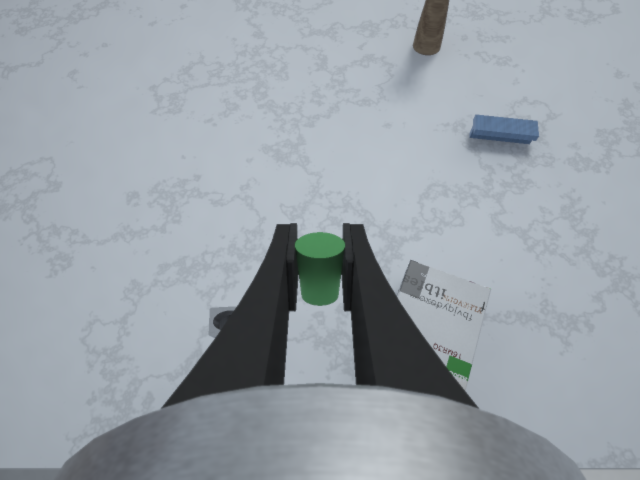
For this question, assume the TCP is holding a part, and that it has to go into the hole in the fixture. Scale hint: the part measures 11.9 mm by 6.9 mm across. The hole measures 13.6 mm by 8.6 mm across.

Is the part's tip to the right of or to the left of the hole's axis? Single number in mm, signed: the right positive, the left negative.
38
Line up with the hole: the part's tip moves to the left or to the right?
left
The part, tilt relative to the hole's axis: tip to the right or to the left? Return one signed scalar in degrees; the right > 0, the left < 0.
-1
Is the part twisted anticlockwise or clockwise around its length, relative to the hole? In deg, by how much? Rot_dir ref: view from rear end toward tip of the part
clockwise, 3°
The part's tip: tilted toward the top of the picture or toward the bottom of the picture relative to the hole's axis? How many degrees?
down, 7°
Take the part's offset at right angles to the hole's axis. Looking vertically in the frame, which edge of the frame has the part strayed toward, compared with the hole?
The top edge
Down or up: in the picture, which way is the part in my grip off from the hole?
up
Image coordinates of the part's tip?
(320, 295)
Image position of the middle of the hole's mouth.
(229, 320)
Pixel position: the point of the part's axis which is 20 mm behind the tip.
(320, 271)
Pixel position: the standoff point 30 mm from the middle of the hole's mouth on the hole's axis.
(210, 307)
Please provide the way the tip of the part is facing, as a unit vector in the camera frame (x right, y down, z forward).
[0.00, 0.45, 0.89]
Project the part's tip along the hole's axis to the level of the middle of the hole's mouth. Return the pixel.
(321, 316)
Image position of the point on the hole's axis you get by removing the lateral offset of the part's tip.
(200, 300)
